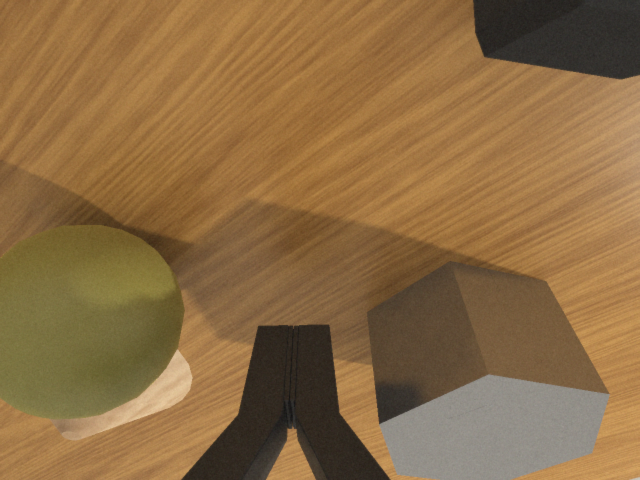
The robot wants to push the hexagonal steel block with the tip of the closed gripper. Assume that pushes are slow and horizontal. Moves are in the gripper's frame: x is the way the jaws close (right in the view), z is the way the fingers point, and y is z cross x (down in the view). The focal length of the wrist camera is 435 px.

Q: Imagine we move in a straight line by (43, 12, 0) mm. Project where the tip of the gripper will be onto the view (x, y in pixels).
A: (432, 361)

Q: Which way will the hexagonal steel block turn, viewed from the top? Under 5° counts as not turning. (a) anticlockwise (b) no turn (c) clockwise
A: b

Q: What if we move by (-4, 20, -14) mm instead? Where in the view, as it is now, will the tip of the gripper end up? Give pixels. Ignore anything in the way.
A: (285, 418)

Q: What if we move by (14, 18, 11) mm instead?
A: (340, 344)

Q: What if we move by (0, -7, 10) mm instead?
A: (295, 299)

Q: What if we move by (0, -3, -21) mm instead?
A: (290, 400)

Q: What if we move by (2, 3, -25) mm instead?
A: (298, 427)
